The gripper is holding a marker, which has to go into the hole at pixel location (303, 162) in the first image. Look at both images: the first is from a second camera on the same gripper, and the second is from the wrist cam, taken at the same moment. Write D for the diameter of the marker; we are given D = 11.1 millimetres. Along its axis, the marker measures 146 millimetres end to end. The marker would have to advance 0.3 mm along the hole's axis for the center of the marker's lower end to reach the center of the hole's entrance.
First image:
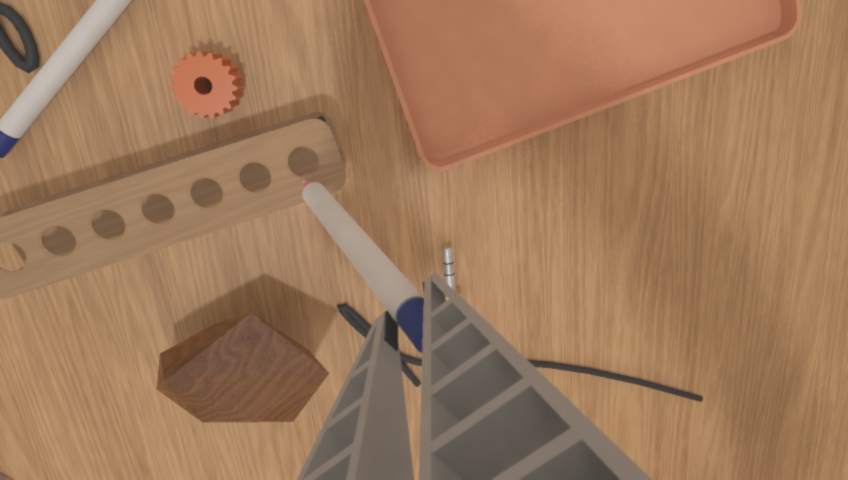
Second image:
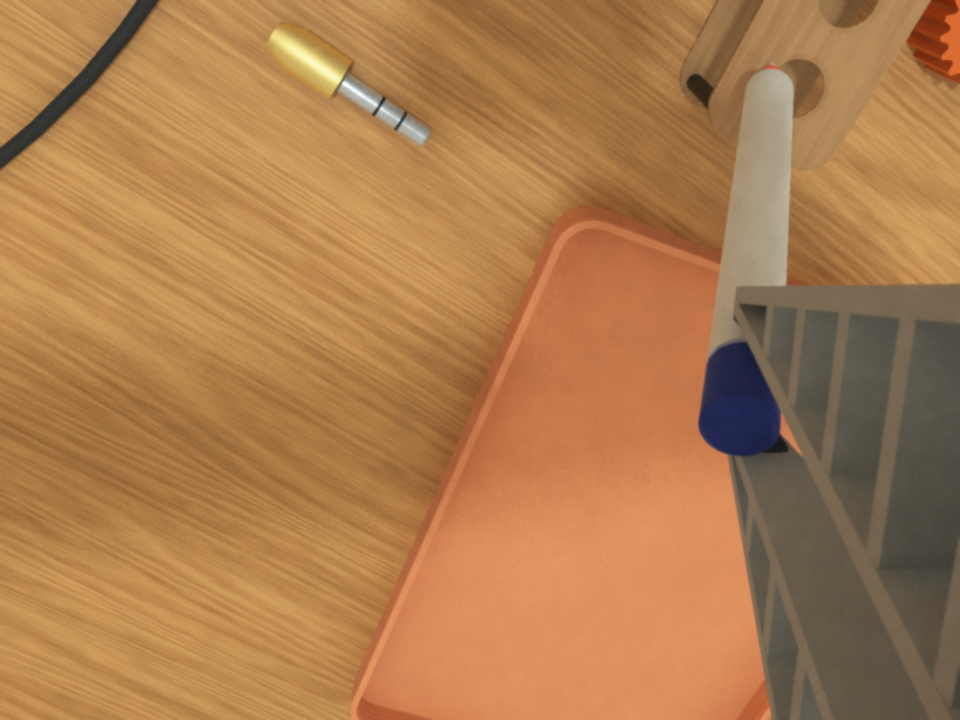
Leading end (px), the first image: (304, 181)
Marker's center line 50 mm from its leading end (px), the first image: (333, 216)
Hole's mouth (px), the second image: (795, 89)
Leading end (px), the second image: (771, 64)
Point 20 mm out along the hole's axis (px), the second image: (820, 108)
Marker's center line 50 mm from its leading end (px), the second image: (764, 145)
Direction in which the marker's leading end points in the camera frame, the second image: [0.26, -0.58, 0.77]
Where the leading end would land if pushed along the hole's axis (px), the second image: (771, 64)
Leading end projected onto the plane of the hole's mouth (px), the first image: (304, 181)
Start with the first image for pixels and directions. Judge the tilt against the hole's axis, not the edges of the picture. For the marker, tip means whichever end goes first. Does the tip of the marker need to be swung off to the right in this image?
Yes.
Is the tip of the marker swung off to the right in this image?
No.
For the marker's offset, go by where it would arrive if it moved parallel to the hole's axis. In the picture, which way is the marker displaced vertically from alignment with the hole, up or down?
Down
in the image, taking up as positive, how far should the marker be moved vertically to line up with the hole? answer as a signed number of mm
+9.6 mm
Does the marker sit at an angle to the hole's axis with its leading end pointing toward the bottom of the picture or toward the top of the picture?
Up
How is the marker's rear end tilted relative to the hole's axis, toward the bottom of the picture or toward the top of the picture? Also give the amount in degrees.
Down, 6.3 degrees
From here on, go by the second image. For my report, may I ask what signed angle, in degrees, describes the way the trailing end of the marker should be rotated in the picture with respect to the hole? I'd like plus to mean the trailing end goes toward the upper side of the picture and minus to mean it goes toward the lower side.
+8.8°
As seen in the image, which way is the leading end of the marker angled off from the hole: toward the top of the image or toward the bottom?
top
